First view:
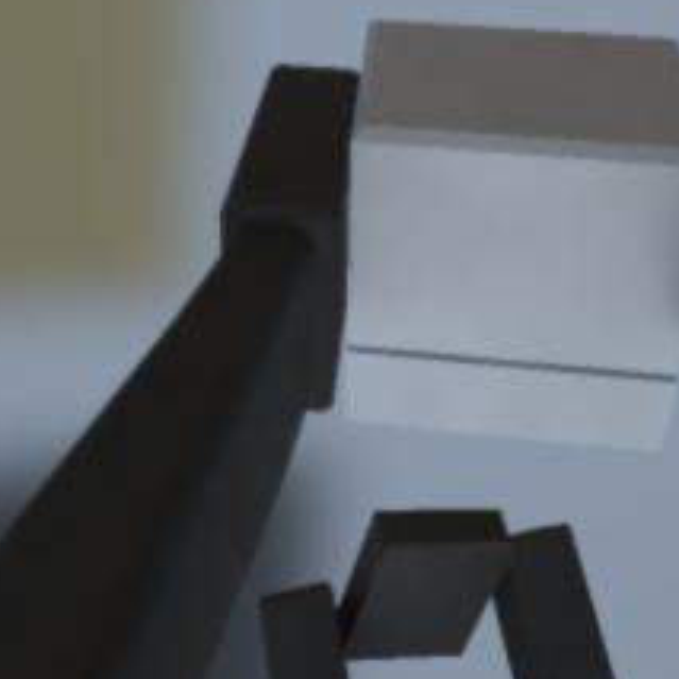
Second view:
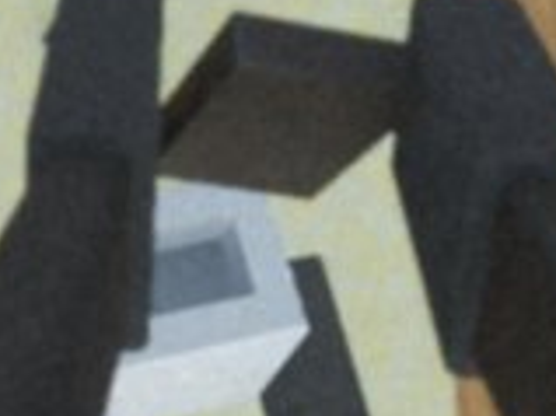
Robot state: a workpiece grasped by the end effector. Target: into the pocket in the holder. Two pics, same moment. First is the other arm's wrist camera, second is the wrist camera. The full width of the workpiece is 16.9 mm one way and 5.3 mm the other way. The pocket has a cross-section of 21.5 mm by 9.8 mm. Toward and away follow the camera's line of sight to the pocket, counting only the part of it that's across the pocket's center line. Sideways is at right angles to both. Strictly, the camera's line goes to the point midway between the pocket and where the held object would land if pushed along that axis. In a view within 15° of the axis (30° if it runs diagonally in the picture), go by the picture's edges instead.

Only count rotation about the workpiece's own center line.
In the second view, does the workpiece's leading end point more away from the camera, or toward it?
away
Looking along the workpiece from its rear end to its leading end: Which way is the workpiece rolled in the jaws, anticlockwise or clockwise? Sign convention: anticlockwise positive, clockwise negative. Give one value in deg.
+2
